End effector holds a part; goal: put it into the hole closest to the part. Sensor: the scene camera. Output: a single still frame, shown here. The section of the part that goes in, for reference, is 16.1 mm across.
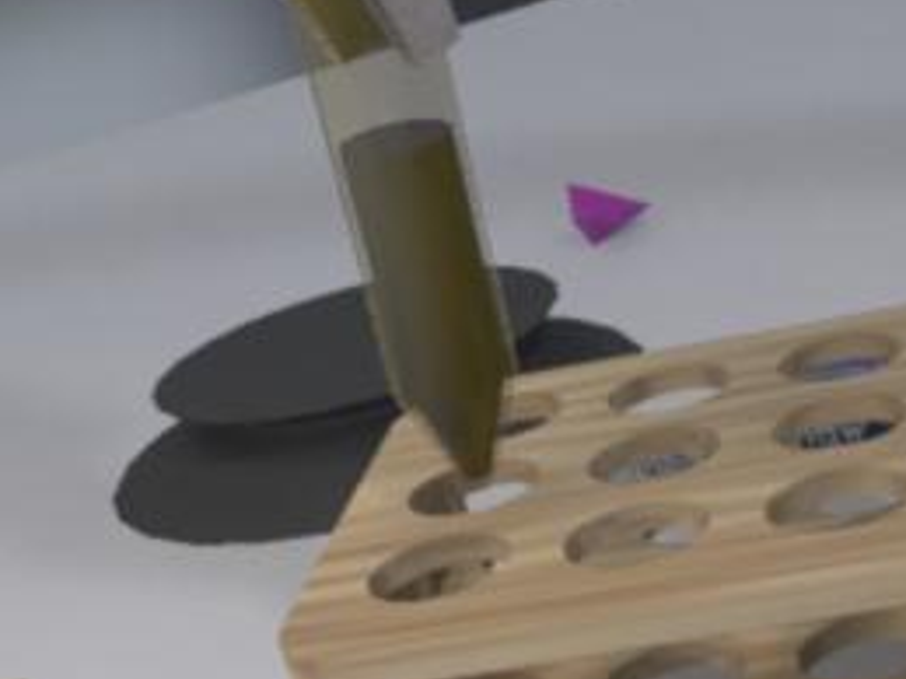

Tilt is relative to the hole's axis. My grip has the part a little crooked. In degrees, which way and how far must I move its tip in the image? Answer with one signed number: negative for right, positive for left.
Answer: -2°
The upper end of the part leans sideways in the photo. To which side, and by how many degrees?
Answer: Right, 2°
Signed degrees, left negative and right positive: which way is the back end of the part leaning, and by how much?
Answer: +2°
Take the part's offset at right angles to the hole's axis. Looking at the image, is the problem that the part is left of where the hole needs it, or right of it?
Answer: It's right of it.
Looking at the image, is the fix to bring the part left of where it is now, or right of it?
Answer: The fix is to bring it left.
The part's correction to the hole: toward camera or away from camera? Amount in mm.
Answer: Away from camera, 5.7 mm.
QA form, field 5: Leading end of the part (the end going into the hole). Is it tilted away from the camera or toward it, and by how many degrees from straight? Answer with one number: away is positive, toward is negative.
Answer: 5°
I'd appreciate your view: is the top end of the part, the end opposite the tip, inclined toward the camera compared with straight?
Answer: Yes
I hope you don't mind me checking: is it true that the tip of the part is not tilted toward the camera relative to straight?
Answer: Yes
